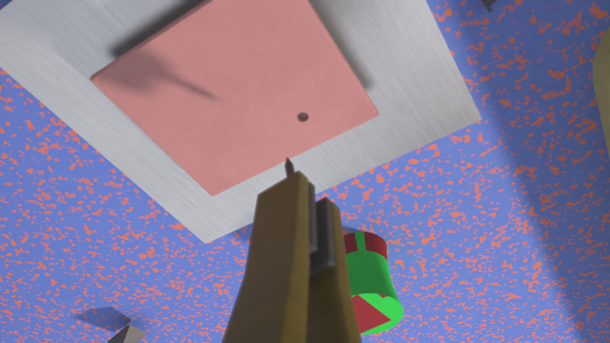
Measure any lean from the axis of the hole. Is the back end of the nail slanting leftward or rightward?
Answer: It slants rightward.

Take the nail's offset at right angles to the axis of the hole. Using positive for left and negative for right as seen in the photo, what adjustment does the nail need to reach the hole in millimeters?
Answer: -4 mm

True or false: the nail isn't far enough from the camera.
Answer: False
